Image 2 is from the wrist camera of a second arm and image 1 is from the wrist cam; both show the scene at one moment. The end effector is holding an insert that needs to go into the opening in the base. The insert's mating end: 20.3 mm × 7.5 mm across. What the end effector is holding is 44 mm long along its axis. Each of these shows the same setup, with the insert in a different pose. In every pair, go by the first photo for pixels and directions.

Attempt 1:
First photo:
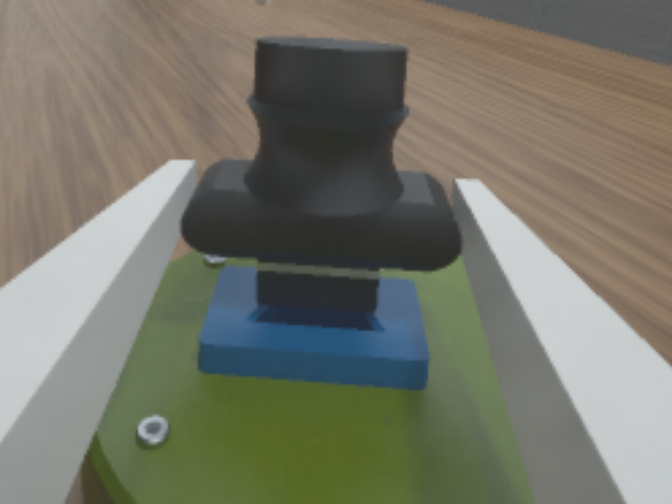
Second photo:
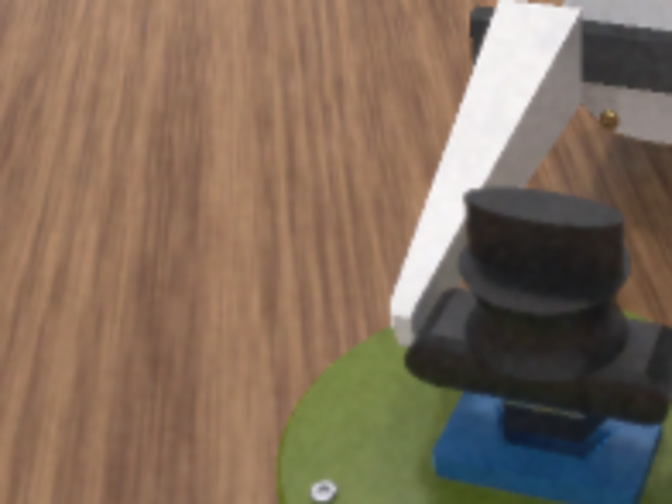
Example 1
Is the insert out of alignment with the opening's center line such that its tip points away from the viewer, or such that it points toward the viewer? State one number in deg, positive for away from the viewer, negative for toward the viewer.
0.0
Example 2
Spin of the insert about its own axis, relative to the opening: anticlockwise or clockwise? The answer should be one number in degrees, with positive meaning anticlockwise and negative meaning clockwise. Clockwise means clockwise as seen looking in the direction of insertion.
0.0
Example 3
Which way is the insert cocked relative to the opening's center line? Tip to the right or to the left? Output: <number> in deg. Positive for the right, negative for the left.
0.0
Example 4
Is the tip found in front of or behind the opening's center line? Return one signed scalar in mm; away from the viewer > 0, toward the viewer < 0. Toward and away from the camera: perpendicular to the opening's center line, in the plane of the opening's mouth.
0.0
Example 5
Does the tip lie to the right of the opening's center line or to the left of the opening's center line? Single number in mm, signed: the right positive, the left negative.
0.0

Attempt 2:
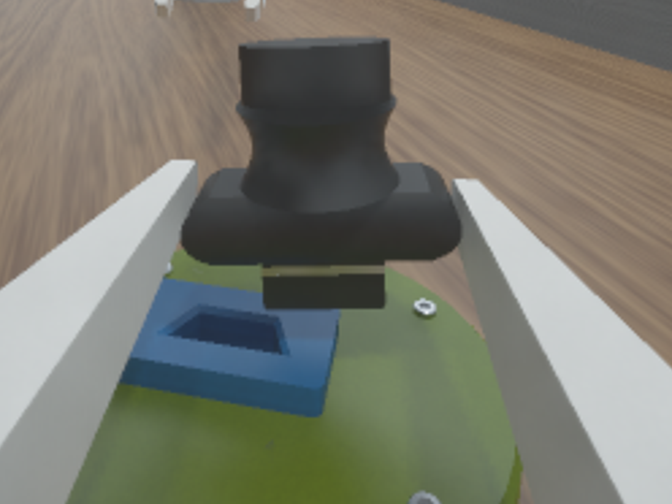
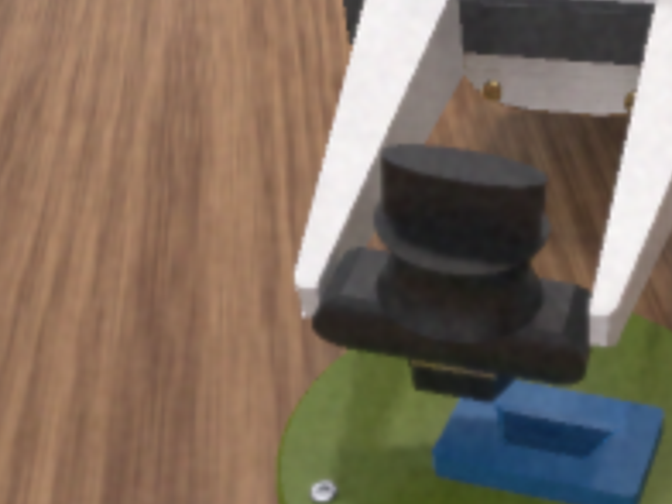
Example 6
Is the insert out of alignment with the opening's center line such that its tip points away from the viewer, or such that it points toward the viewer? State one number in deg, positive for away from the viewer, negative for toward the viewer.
-1.5
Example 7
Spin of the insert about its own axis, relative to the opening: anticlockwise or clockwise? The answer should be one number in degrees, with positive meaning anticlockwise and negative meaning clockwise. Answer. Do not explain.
+7.3
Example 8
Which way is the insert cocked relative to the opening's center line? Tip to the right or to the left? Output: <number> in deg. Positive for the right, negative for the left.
+5.8
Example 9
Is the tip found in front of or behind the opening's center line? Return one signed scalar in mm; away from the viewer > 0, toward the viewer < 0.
-2.7
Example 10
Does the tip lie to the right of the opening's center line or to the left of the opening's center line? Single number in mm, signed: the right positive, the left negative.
+16.2

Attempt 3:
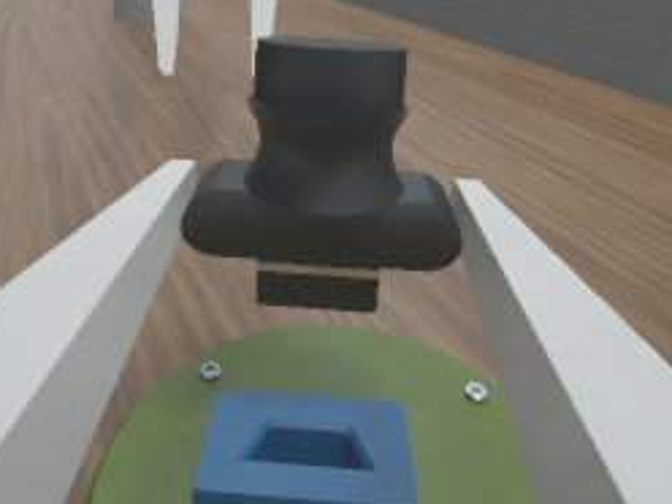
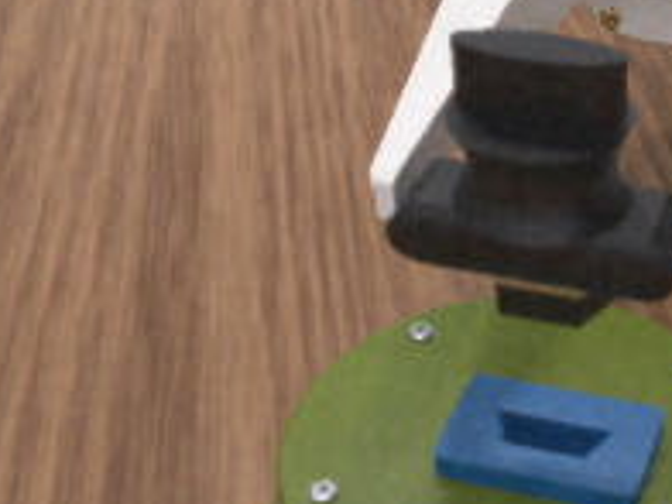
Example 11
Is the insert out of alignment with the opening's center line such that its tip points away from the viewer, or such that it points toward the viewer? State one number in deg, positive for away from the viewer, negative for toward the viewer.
-0.1
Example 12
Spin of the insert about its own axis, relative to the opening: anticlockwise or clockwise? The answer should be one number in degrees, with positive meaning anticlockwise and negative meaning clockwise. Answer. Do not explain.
0.0
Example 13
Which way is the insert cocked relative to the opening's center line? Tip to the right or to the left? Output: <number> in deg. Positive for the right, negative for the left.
0.0
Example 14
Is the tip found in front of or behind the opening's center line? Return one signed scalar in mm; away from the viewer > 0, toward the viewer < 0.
+0.1
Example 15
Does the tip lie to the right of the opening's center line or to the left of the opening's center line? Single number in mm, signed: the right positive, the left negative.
0.0
